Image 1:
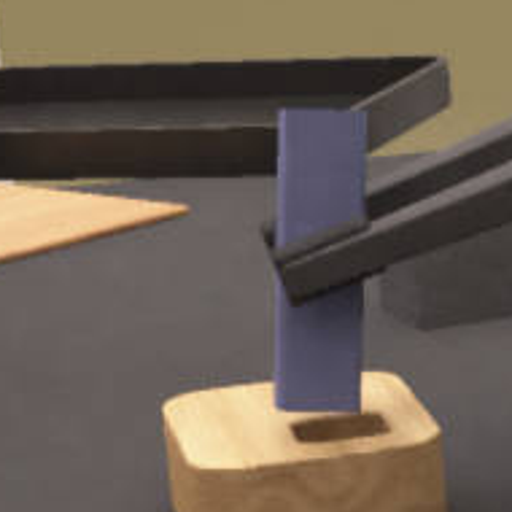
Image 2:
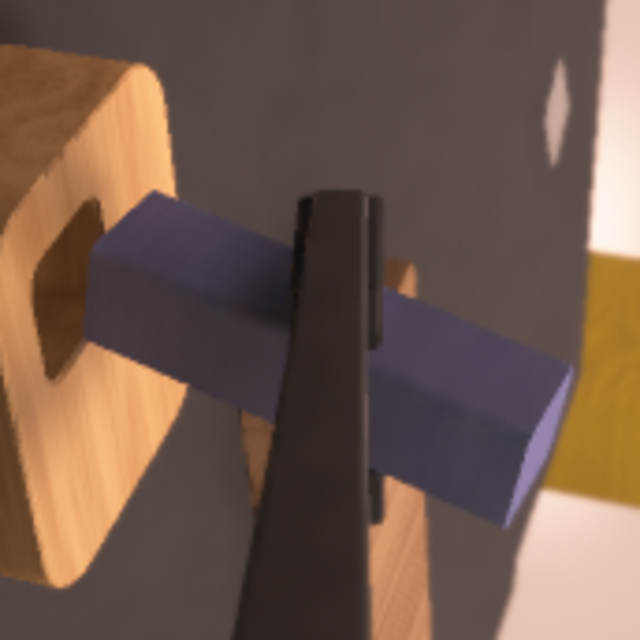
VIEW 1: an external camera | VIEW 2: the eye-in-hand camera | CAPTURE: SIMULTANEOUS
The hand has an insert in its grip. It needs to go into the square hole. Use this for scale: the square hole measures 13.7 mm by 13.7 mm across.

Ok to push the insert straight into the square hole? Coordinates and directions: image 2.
Not yet. Tilt the insert's tail end 13° toward the top of the picture, pivoting on its tip. Turn it 4° anticlockwise, as seen from its tail end. Move the insert 3.2 mm toward the bottom of the picture and 1.8 mm nearer to the camera. Then guide it straight in.
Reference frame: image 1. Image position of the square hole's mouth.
[340, 426]
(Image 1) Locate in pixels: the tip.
[316, 409]
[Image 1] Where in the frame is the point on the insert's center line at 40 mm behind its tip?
[322, 134]
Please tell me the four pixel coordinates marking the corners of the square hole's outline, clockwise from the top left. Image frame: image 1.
[287, 421], [378, 409], [395, 432], [301, 444]
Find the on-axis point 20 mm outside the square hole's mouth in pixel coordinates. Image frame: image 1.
[328, 294]
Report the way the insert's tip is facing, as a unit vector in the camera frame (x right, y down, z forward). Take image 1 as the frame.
[-0.02, 1.00, 0.05]
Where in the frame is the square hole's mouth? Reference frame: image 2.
[74, 290]
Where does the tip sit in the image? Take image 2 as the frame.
[120, 264]
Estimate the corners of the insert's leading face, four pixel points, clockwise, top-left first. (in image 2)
[89, 247], [158, 183], [148, 280], [82, 346]
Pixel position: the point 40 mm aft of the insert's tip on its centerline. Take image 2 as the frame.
[503, 431]
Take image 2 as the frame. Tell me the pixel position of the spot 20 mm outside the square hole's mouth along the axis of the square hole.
[272, 326]
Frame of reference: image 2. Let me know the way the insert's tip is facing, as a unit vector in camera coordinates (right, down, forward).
[-0.90, -0.36, 0.24]
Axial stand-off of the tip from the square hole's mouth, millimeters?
3.4 mm
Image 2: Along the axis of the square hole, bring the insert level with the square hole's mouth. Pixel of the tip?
[88, 258]
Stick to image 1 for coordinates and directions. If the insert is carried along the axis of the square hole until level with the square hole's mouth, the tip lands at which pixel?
[319, 431]
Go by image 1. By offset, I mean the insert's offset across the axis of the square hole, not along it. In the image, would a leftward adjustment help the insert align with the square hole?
No
